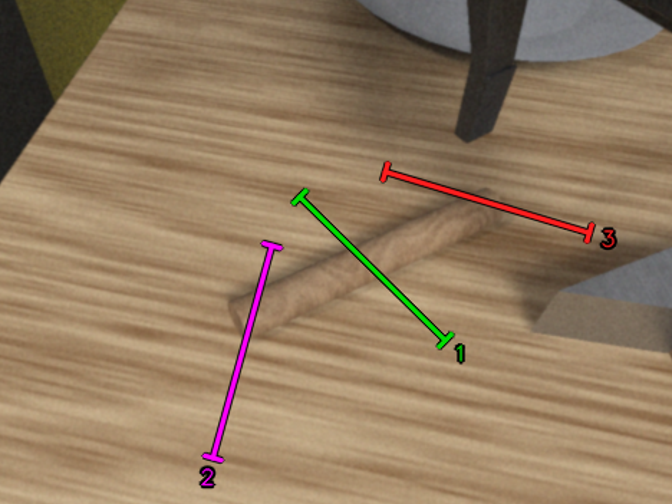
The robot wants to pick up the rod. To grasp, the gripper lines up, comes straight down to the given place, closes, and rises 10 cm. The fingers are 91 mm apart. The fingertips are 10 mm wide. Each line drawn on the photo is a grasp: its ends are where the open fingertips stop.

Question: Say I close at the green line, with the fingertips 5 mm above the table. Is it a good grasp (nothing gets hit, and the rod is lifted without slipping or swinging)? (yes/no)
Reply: yes
